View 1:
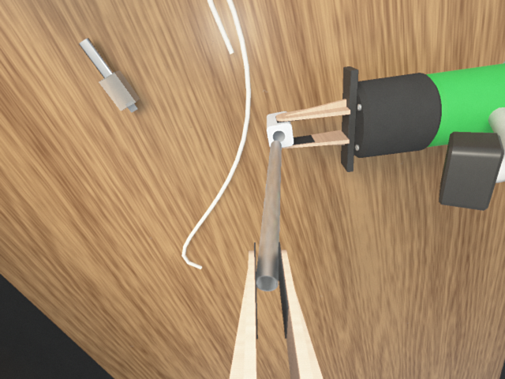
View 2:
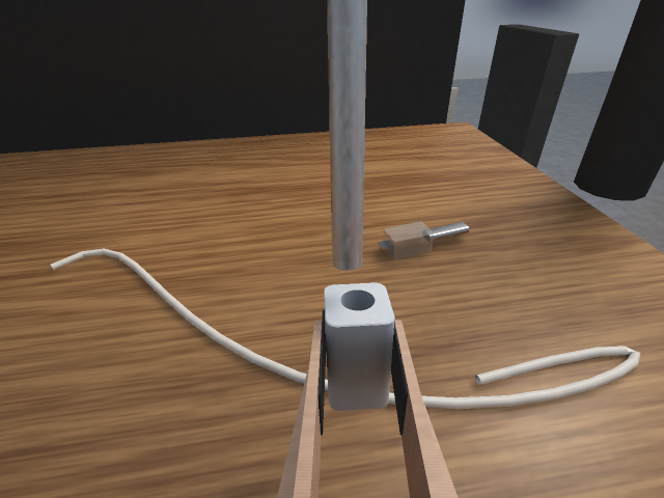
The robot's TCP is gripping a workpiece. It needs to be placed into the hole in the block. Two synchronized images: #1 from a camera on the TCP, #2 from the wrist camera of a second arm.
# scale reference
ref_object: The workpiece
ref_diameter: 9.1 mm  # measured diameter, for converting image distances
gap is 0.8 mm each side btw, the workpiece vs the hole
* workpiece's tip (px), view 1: (276, 145)
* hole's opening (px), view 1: (278, 136)
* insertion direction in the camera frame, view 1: [0.03, -0.52, 0.86]
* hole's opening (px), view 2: (357, 299)
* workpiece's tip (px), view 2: (347, 263)
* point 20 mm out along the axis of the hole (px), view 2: (358, 243)
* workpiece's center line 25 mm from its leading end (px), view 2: (347, 182)
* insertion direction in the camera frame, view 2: [0.03, 0.87, 0.49]
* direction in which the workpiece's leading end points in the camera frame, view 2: [0.02, 0.90, 0.43]
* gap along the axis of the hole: 11 mm
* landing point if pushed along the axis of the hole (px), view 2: (347, 294)
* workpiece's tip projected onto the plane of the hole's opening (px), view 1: (275, 140)
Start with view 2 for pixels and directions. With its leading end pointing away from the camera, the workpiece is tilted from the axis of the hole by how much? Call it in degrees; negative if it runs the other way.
-4
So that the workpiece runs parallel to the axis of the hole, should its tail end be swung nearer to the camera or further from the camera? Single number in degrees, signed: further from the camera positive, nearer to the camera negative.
-4
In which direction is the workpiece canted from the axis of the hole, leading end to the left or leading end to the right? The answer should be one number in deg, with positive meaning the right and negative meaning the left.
0
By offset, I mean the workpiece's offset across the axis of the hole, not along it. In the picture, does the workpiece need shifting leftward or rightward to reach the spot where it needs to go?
It needs shifting rightward.
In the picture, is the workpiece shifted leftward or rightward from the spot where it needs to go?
It's shifted leftward.
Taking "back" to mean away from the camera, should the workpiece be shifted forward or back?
forward
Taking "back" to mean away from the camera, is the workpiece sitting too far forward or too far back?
too far back
